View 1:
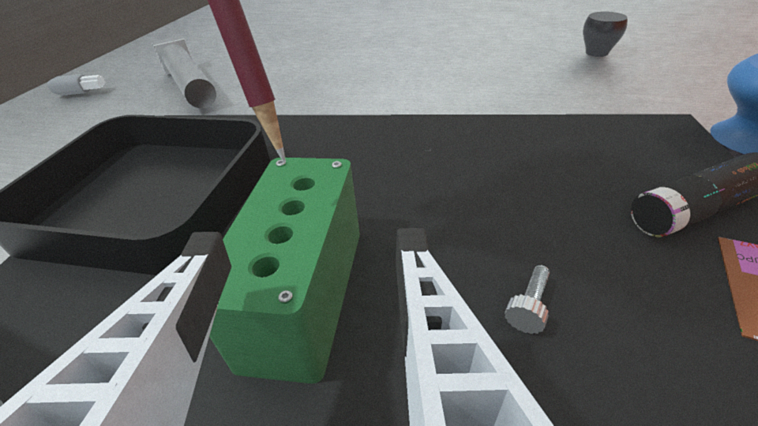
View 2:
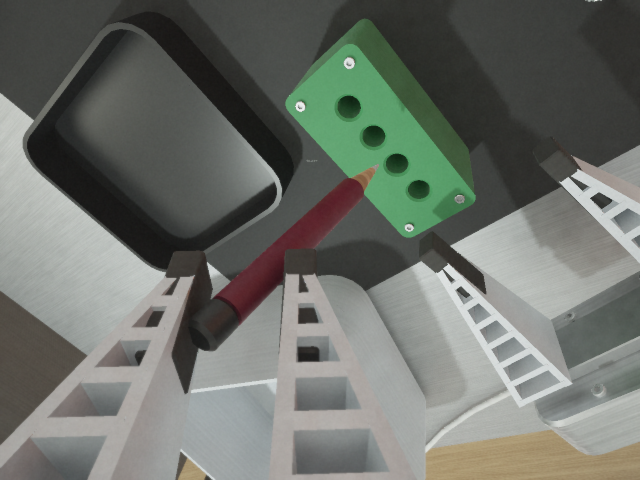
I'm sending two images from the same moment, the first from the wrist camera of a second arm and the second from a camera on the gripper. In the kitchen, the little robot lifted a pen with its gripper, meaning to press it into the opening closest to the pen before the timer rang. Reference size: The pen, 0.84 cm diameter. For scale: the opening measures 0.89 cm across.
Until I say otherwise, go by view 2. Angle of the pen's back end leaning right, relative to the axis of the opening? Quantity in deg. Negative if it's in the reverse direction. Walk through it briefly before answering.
Leading end at x=378, y=164
50 mm back along its center line: x=299, y=240
If it were straight, that would be at x=358, y=257
The difference has a component of 62.0 px left
At about 3.86 px/mm, that's 62.0 / 3.86 = 16.1 mm
Its back end leans asin(16.1 / 50) = 19° that way, so its leading end points right
=> -19

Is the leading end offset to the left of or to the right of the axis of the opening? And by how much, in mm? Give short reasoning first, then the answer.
Leading end at x=378, y=164, opening at x=373, y=137
Gap along the axis ≈ 21.5 mm
Pushed straight in, it lands at x=383, y=138
Its miss has a component of 10.1 px right
Scale that way ≈ 2.62 px/mm
Offset = 10.1 / 2.62 = 3.9 mm
=> 3.9 mm right

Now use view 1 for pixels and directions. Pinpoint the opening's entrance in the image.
x=292, y=205

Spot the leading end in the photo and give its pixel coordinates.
x=284, y=162

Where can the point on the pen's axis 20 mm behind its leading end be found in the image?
x=262, y=102

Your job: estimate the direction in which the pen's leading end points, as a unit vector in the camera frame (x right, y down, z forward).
[0.25, 0.87, 0.42]

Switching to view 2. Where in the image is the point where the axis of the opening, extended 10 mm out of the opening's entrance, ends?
x=370, y=148

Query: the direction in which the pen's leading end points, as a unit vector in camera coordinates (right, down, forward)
[0.50, -0.51, 0.70]

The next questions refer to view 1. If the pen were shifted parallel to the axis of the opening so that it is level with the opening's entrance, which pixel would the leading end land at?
x=297, y=210

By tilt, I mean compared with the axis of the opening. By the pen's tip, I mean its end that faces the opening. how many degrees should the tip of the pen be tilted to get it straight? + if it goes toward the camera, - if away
-18°

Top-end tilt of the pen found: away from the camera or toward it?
The top end is tilted 18° away from the camera.
